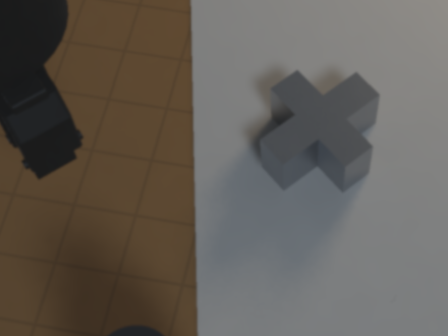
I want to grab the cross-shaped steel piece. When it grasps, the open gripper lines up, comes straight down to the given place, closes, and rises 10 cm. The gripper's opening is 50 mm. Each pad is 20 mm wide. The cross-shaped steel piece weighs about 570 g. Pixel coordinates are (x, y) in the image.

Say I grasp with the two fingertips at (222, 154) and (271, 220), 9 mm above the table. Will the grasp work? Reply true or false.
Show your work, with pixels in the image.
Way in: clear.
Between the pads: nothing. They close 6 mm to the side of it.
Answer: false
